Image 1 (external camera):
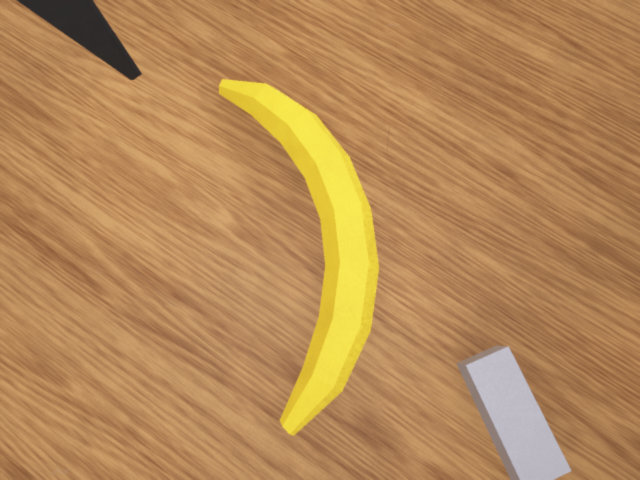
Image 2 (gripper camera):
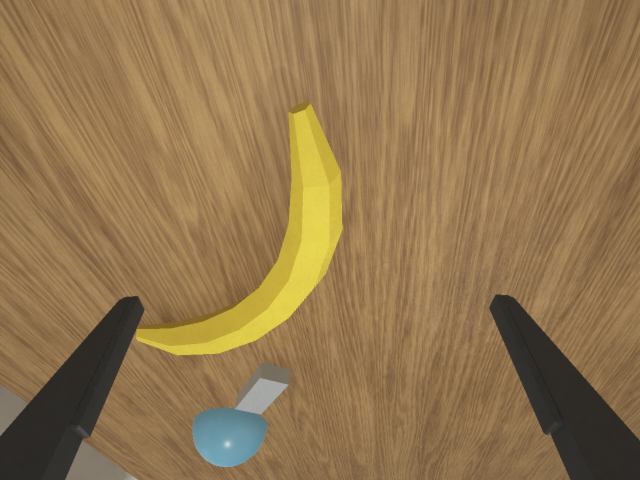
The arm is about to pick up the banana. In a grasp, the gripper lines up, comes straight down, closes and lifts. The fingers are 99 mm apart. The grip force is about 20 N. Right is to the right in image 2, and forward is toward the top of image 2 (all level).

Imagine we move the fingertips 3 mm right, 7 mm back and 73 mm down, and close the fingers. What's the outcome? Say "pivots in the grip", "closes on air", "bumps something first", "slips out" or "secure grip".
secure grip

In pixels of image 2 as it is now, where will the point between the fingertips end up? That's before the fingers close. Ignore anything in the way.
(324, 181)

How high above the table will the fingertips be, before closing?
7 mm
